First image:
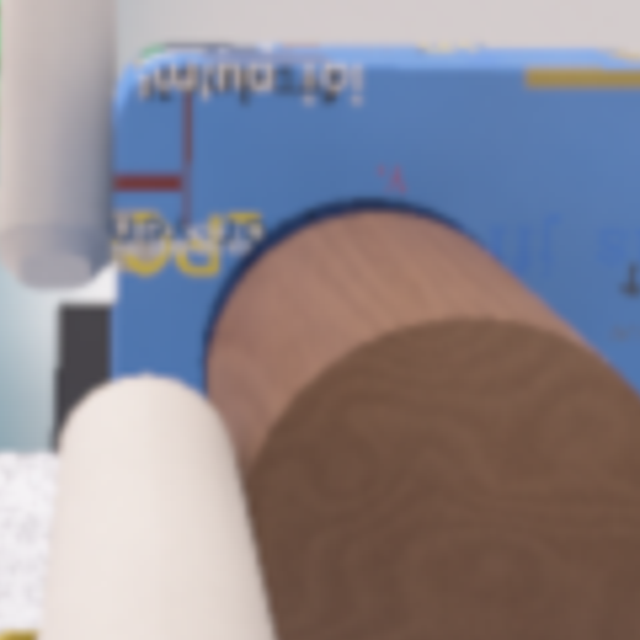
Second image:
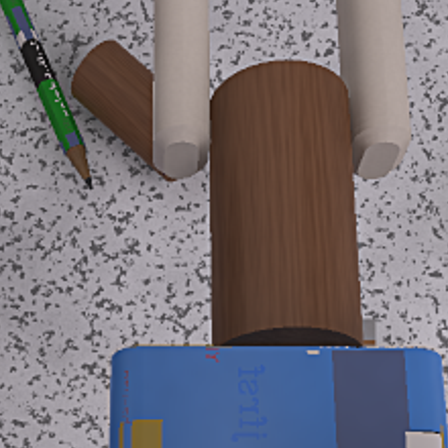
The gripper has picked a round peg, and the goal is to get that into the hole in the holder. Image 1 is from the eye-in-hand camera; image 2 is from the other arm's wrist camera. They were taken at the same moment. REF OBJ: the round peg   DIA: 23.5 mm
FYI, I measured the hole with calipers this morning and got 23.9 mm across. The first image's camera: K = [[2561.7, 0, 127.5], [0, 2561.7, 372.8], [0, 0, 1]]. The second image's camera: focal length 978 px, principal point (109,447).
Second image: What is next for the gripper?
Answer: It's lined up and straight, so slide it straight in.
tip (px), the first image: (376,381)
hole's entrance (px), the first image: (366,362)
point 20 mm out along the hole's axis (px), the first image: (396,415)
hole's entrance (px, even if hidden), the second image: (288,399)
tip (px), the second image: (286,357)
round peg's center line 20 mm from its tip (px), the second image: (282,243)
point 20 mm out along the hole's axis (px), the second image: (284,282)
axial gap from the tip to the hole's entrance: 0.70 cm
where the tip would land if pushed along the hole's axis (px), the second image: (288,400)
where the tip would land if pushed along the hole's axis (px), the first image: (366,364)
